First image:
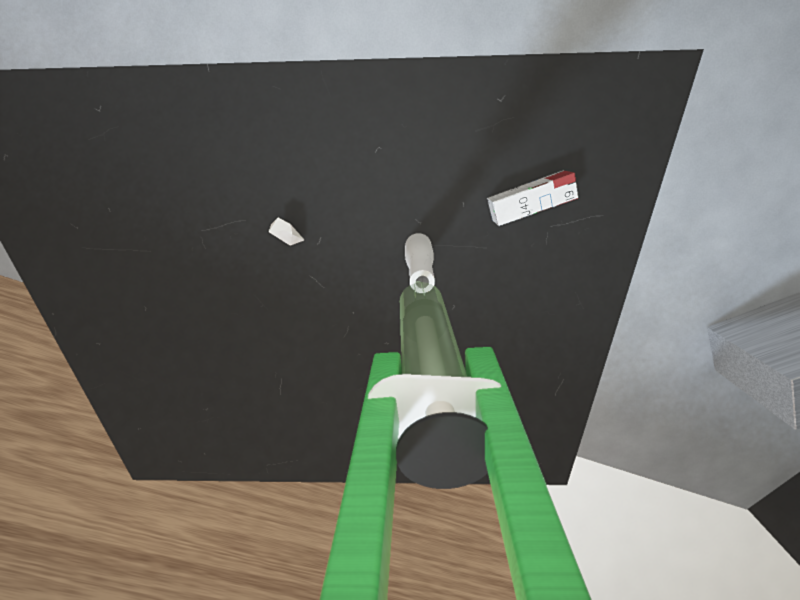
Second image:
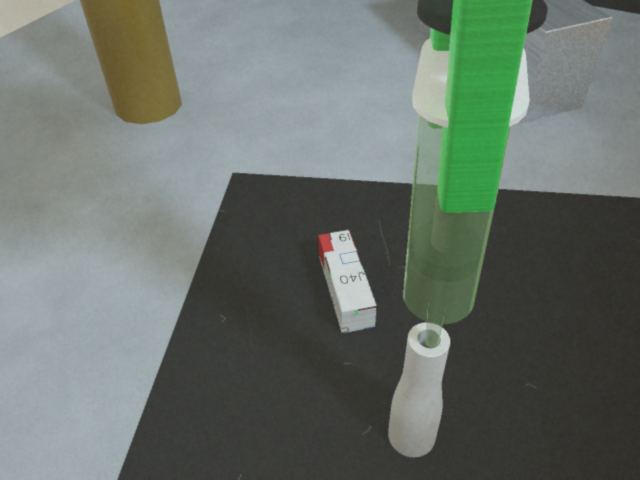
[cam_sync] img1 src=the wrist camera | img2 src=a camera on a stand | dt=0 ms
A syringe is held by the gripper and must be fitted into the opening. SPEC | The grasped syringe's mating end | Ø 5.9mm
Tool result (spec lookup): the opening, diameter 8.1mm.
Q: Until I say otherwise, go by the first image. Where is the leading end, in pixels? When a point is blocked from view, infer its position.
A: (418, 284)
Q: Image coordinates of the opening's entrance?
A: (422, 282)
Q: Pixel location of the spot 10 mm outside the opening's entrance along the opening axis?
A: (423, 289)
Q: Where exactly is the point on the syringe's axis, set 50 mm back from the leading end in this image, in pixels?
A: (425, 327)
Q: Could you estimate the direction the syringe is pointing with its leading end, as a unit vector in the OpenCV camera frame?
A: [-0.01, -0.41, 0.91]
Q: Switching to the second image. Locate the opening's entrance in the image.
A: (429, 338)
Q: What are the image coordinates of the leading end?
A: (431, 341)
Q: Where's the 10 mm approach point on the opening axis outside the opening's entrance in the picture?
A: (432, 321)
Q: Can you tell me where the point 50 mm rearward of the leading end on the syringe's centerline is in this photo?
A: (447, 234)
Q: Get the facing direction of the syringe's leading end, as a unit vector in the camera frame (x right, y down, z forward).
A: [0.04, 0.73, 0.68]
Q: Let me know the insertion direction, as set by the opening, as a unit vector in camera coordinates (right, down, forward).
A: [0.03, 0.71, 0.71]
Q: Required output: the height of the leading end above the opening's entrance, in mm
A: 1.9 mm
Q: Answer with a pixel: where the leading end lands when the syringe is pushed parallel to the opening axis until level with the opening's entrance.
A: (431, 344)
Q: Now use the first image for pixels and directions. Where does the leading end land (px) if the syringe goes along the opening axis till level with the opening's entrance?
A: (418, 283)
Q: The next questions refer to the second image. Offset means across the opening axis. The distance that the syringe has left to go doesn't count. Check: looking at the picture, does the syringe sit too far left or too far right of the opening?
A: Too far right
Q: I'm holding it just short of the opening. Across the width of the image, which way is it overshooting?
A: To the right.
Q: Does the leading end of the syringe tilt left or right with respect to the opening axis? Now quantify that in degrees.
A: Right, 1 deg
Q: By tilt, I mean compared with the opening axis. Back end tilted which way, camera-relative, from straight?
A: Away from the camera.
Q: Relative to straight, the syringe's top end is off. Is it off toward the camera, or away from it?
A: away
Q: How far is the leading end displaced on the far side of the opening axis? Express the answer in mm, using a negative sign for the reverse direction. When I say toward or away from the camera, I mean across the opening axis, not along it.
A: -2.4
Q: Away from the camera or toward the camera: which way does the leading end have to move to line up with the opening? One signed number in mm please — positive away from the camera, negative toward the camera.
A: 2.4
